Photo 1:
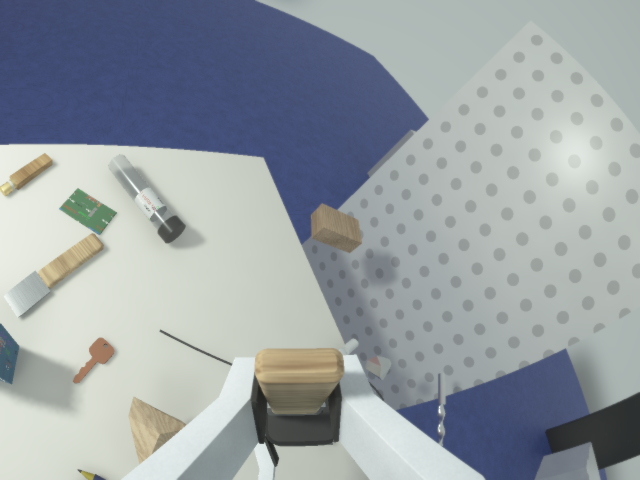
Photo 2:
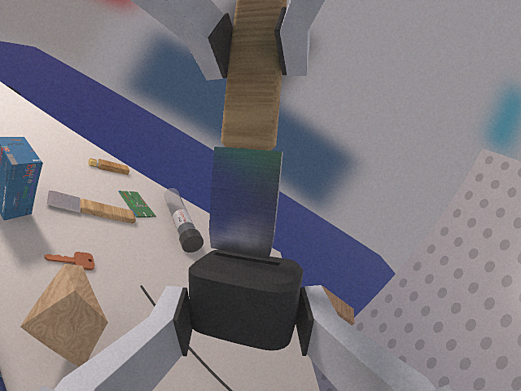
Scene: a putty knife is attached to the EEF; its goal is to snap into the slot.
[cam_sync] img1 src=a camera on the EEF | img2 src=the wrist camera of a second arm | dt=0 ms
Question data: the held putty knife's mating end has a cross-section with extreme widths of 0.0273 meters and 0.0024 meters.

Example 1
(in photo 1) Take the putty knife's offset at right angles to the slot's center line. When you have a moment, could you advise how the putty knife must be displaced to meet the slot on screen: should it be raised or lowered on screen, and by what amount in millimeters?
Raised, 3.5 mm
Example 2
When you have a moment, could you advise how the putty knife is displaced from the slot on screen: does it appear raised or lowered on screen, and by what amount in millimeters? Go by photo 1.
Lowered, 3.5 mm
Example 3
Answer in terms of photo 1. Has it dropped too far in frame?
Yes
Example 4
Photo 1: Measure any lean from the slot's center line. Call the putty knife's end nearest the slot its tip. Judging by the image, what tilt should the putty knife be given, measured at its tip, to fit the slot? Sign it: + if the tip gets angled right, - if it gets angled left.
1.8°
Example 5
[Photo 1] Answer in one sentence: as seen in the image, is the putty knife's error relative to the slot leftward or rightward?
Its error is leftward.
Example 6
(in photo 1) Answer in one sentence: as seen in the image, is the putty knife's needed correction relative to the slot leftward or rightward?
Its needed correction is rightward.
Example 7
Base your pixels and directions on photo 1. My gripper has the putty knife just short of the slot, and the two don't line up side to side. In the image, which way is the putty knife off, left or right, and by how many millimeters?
Left, 2.1 mm
